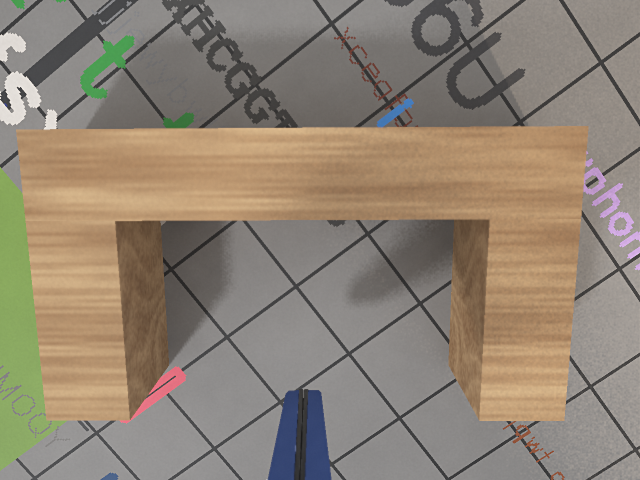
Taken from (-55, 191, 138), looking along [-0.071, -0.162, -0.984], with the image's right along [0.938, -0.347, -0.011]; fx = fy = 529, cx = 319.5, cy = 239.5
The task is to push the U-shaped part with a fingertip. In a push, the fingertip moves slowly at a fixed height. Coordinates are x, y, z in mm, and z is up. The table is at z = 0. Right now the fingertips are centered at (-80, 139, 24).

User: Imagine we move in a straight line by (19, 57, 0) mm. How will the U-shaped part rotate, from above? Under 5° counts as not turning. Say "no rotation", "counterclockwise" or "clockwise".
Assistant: no rotation
